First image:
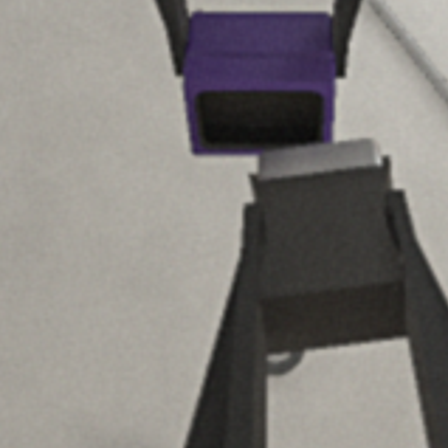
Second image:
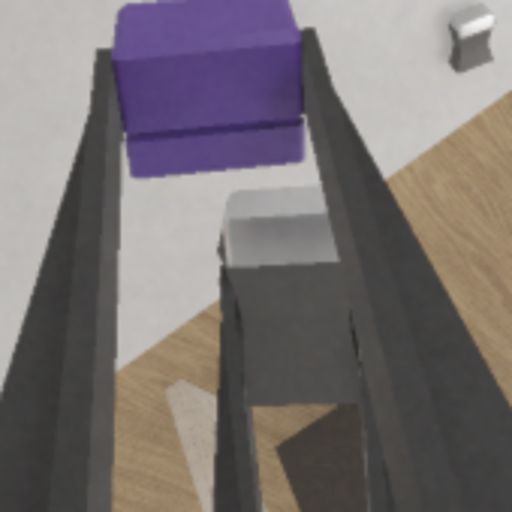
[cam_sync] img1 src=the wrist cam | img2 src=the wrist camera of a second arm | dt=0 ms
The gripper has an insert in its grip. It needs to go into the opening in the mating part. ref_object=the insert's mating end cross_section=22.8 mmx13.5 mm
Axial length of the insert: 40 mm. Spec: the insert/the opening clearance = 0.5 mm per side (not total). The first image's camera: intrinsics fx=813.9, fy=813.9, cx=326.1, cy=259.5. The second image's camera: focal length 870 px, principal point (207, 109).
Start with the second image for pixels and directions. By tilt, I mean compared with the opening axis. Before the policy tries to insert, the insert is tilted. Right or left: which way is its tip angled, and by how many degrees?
Left, 2.0 degrees

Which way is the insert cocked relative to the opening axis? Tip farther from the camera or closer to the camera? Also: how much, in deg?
12.2 deg farther

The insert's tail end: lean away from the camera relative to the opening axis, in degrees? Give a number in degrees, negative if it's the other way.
-12.2

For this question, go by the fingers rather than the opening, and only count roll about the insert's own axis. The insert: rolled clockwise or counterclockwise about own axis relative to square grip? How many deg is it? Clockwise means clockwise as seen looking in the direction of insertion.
2.5 deg counterclockwise

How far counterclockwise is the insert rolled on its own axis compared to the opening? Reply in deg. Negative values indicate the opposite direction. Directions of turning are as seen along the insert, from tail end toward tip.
7.9

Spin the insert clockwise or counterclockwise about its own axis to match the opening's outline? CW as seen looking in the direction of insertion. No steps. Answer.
Clockwise
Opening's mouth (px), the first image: (260, 122)
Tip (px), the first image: (321, 172)
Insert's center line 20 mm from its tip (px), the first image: (328, 238)
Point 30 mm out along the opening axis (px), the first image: (258, 238)
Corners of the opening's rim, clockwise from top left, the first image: (198, 94), (320, 94), (318, 147), (204, 147)
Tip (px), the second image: (285, 200)
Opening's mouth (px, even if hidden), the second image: (215, 141)
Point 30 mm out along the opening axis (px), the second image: (228, 273)
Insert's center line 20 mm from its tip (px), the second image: (295, 297)
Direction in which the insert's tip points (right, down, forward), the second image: [-0.12, -0.95, -0.29]
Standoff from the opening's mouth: 14.1 mm
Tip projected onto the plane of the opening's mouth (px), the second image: (281, 135)
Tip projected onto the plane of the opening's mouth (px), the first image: (318, 121)

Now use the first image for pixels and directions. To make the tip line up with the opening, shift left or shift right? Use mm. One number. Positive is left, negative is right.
11.7
